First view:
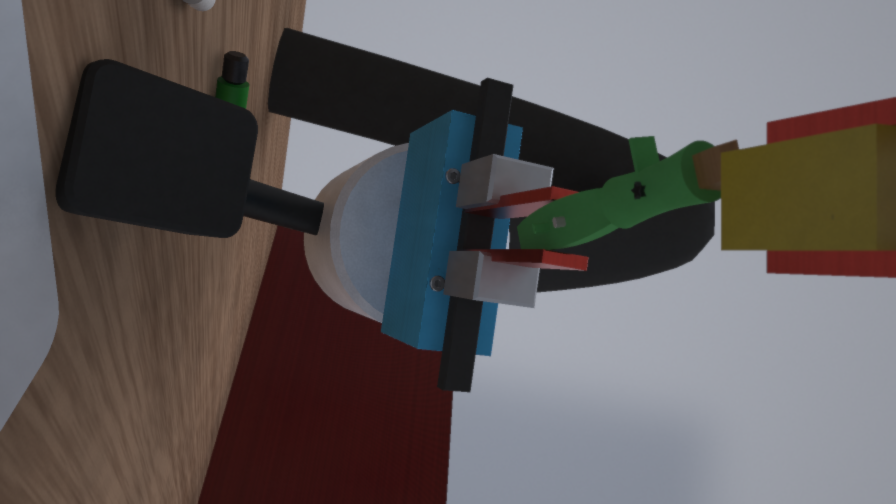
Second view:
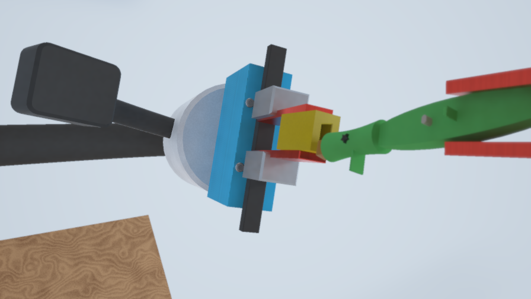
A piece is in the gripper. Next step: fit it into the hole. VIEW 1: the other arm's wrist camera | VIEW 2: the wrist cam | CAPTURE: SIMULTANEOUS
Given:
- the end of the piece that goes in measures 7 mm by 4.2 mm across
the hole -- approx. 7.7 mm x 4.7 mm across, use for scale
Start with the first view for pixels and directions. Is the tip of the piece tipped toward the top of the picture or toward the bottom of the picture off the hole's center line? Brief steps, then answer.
Tip at (732, 161)
50 mm back along its center line: (567, 222)
If it were straight, that would be at (563, 189)
The difference has a component of 33.6 px toward the bottom of the picture
At about 4.35 px/mm, that's 33.6 / 4.35 = 7.7 mm
Its rear end leans asin(7.7 / 50) = 9° that way, so its tip points toward the top of the picture
Answer: up

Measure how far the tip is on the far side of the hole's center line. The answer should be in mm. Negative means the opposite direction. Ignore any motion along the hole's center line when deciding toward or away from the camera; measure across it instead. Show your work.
The first view: tip at (732, 161), hole at (750, 202)
The second view: tip at (321, 149), hole at (325, 133)
Let g be the gap along the axis, d the offset away from the first view's camera, and s the offset downward in the first view
s ≈ -6.8 mm
In the first view it looks 2.2 mm out along the axis: 0.73 g - 0.69 d - 0.03 s = 2.2
In the second view it looks -1.9 mm out along the axis: 0.61 g + 0.74 d + 0.27 s = -1.9
Solving: g = 1.5 mm, d = -1.3 mm
Answer: -1.3

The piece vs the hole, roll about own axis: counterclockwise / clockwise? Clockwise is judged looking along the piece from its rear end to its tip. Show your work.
Across its tip, its midline runs from (727, 139) to (736, 182)
Matched to the hole, that would run from (729, 139) to (734, 182)
So it's rolled about 7° clockwise
Answer: clockwise
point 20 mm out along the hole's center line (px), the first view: (663, 210)
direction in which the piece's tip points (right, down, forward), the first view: [0.34, -0.15, -0.93]
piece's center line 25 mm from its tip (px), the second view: (372, 138)
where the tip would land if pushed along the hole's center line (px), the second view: (318, 149)
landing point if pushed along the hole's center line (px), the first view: (739, 159)

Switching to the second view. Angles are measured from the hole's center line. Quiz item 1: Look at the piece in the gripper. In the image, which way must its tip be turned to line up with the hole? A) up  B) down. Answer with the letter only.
A

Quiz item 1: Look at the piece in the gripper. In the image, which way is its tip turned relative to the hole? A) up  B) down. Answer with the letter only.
B
